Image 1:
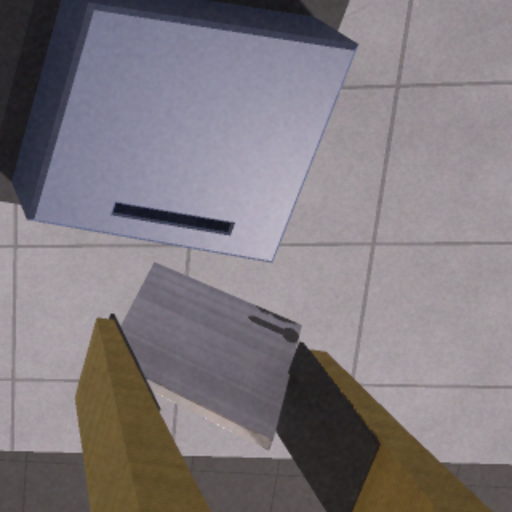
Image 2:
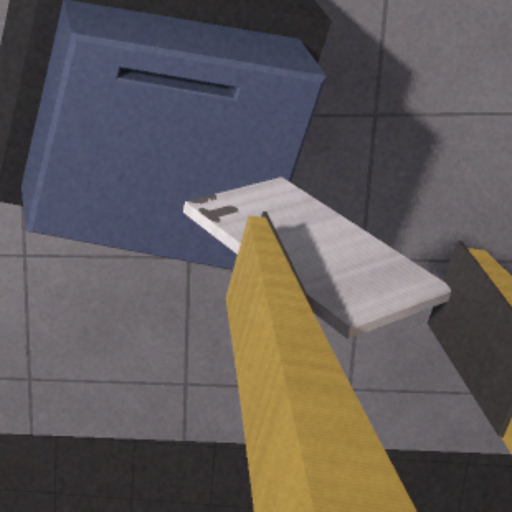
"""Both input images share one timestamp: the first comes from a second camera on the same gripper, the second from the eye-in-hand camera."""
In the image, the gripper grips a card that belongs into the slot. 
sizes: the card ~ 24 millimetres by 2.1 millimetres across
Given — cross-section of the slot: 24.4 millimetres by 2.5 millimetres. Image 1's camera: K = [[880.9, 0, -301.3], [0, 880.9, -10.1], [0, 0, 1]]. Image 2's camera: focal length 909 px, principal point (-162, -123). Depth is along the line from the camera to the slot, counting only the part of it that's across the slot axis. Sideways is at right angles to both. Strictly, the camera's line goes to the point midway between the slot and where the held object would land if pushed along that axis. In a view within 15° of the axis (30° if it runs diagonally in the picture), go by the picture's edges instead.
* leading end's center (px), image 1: (223, 296)
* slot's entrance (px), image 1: (172, 218)
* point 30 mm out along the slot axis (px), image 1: (234, 308)
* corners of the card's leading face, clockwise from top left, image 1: (154, 261), (302, 324), (298, 333), (151, 270)
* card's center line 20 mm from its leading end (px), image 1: (199, 358)
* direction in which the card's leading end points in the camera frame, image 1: [0.63, -0.26, 0.73]
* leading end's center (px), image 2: (233, 193)
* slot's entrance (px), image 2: (177, 83)
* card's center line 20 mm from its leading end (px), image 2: (332, 263)
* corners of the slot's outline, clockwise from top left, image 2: (121, 68), (237, 88), (234, 98), (118, 78)
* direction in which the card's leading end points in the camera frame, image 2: [-0.42, -0.26, 0.87]
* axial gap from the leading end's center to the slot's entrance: 31.6 mm
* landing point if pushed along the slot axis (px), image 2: (191, 99)
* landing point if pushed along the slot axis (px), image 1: (159, 203)
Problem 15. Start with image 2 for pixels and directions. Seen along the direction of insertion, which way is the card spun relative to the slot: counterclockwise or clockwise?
It's spun counterclockwise.
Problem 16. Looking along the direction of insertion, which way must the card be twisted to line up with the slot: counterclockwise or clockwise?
clockwise
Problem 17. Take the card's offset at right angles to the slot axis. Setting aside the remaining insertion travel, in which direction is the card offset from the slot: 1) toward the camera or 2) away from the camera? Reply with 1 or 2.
2
